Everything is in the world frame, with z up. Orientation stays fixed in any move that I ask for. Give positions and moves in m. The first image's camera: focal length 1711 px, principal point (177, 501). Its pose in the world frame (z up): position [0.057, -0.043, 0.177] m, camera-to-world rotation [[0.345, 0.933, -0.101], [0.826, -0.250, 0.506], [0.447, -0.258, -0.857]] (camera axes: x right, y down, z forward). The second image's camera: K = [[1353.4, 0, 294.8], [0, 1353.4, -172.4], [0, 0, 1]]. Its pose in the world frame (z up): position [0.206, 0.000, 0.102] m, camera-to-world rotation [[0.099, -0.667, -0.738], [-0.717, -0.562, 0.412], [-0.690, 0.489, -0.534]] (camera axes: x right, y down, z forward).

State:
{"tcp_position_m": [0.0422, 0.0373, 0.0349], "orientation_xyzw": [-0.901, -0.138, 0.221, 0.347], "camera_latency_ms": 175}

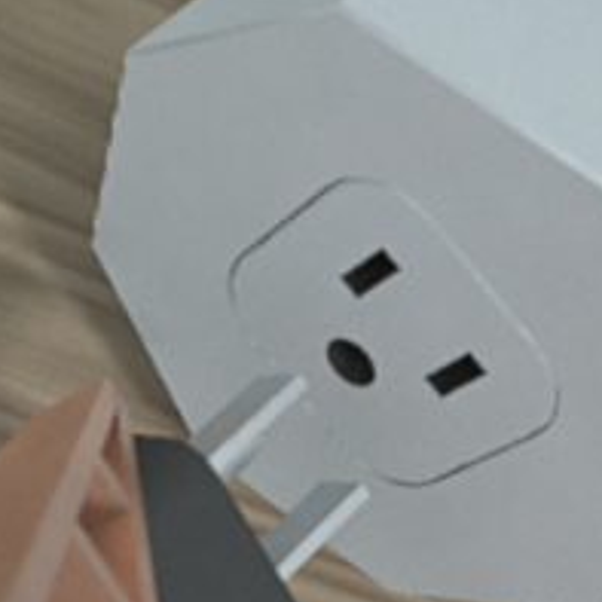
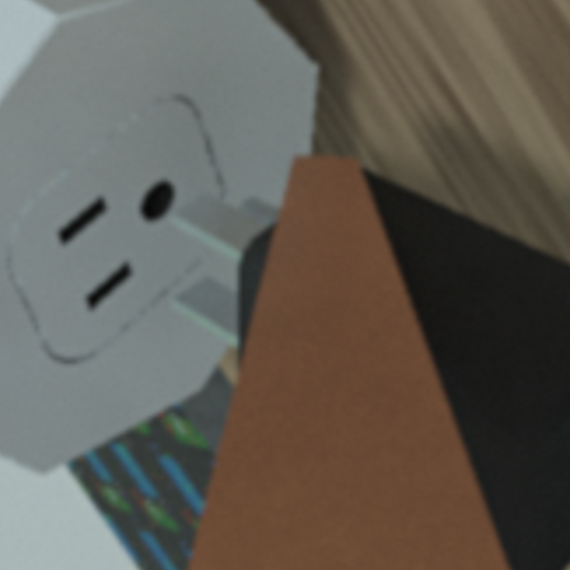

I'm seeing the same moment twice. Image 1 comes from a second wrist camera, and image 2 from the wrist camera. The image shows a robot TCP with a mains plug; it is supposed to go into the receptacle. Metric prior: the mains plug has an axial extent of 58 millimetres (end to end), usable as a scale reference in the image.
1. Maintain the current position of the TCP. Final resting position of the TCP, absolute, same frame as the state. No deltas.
[0.0422, 0.0373, 0.0349]

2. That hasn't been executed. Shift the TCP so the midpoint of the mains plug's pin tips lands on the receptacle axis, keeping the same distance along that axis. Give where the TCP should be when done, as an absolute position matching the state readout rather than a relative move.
[0.0420, 0.0372, 0.0417]
